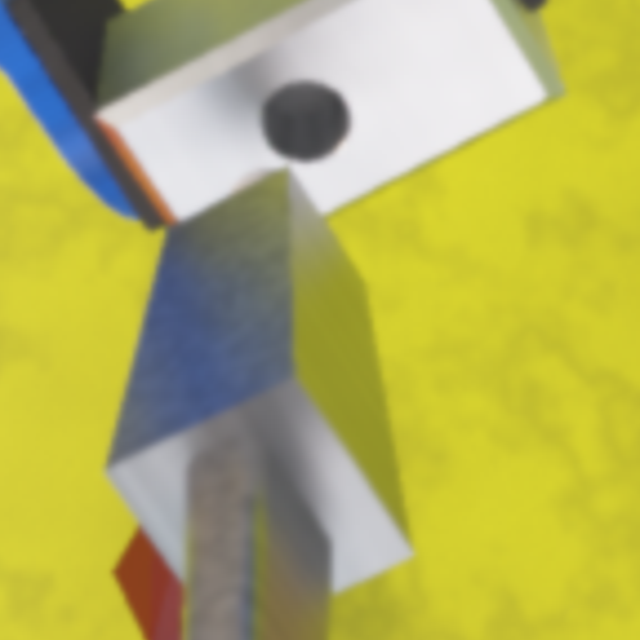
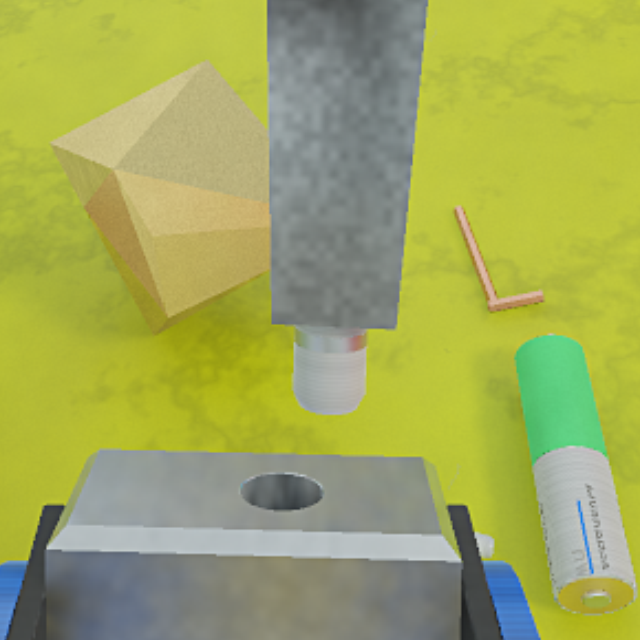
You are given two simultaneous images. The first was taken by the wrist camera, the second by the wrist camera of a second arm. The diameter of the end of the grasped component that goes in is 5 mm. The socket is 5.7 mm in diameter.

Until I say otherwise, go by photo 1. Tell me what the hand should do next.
Move the grasped component 2.5 mm to the right and 1.9 mm nearer to the camera. Then guide it straight in.
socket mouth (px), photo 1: (306, 122)
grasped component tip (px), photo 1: (268, 197)
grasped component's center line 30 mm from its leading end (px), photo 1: (260, 499)
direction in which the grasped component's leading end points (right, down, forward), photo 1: [0.00, -0.31, 0.95]
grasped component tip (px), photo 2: (328, 403)
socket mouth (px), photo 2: (281, 490)
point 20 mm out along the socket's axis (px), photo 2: (284, 205)
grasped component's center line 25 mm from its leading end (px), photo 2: (342, 43)
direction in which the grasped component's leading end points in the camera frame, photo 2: [-0.03, 1.00, 0.08]
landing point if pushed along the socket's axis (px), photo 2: (327, 488)
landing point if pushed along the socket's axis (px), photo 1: (267, 151)

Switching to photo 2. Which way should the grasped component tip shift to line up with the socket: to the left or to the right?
left

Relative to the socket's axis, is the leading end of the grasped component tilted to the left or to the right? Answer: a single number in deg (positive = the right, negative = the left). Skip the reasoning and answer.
-1

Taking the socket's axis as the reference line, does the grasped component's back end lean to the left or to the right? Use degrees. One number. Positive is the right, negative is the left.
1
